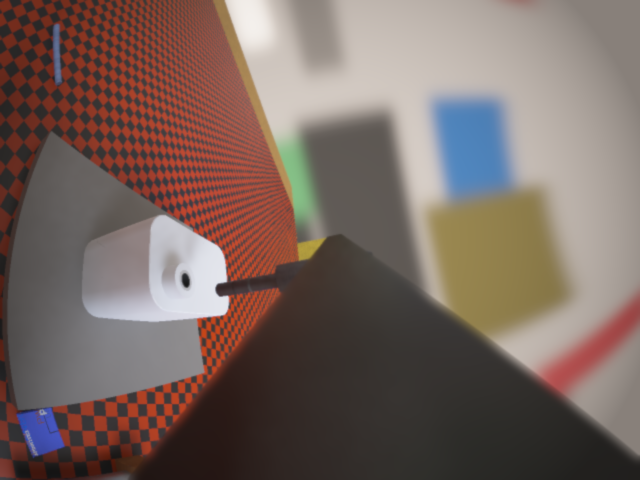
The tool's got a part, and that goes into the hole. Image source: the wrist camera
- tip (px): (217, 290)
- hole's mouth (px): (185, 280)
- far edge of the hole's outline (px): (189, 280)
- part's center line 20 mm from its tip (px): (257, 283)
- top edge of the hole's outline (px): (184, 272)
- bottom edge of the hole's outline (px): (187, 288)
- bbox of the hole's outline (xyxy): [181, 272, 190, 288]
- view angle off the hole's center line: 55°
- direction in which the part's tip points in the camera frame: [-0.98, 0.20, 0.06]
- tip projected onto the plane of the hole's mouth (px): (194, 293)
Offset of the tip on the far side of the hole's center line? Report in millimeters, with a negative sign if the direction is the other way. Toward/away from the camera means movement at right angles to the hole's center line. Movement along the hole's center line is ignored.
5
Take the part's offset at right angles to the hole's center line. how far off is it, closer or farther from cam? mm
farther, 5 mm
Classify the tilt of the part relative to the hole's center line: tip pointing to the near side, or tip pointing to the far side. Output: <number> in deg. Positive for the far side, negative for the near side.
0
